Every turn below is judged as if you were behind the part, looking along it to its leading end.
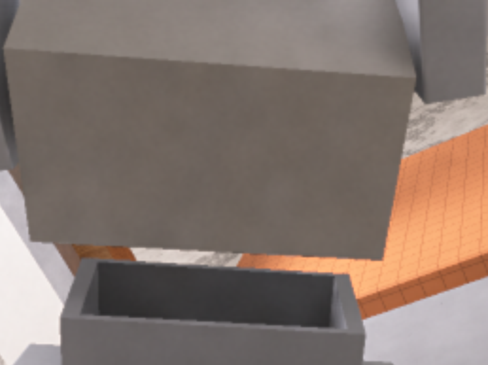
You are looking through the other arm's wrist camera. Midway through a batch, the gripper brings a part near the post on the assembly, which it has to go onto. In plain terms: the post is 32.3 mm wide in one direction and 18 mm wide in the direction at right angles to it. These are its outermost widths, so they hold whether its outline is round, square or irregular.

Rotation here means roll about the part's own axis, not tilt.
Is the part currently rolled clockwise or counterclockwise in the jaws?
clockwise
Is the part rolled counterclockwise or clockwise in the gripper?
clockwise
